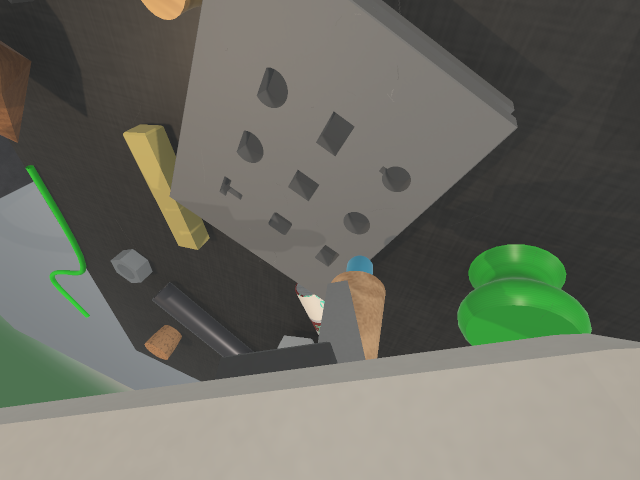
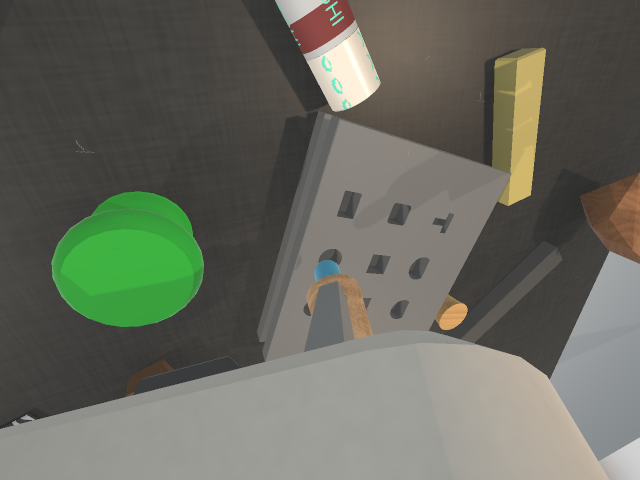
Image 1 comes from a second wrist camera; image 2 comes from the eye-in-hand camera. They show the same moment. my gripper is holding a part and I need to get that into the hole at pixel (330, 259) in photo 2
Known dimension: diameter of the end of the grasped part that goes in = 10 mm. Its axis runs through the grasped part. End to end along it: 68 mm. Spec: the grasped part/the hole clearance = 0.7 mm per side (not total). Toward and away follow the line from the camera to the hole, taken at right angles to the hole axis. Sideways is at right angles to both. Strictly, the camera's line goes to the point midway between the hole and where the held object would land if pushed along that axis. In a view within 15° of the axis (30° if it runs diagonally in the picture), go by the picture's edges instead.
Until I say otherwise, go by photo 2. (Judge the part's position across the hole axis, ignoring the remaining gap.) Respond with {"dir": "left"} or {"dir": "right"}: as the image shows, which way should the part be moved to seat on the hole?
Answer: {"dir": "right"}
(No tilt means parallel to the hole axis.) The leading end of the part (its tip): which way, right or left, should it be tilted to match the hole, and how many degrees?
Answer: Left, 12°
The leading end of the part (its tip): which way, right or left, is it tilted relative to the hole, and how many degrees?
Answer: Right, 12°
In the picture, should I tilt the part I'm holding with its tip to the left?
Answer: Yes
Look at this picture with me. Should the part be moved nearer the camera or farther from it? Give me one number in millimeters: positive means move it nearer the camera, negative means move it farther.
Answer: -9 mm
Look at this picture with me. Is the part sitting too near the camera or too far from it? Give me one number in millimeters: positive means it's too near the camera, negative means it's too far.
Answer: +9 mm
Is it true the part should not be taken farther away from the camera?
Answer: No
